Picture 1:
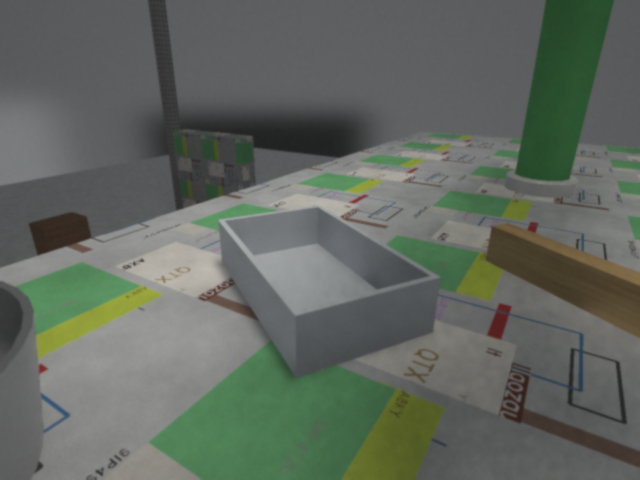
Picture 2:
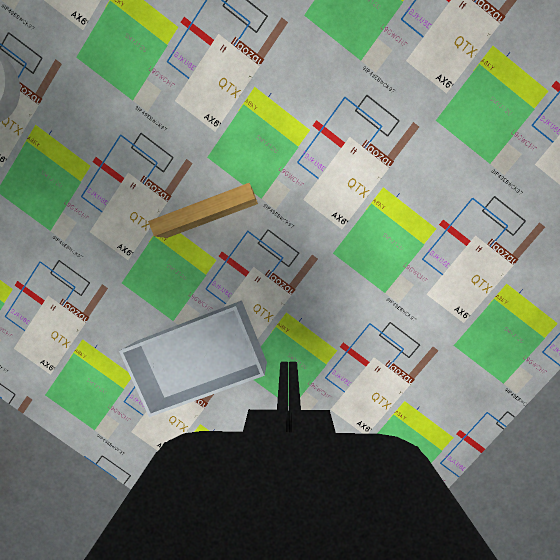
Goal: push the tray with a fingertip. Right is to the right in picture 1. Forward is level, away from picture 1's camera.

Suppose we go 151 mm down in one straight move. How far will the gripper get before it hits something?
All the way
